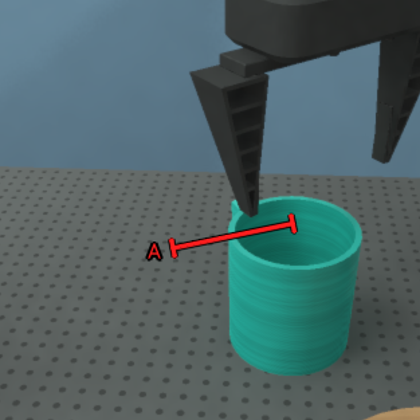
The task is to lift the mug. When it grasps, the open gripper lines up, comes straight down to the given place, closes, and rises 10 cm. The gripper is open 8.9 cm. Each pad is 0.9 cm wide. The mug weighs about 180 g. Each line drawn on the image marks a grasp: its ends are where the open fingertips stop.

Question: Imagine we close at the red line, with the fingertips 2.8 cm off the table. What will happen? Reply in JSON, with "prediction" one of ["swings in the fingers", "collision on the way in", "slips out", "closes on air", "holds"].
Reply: {"prediction": "closes on air"}
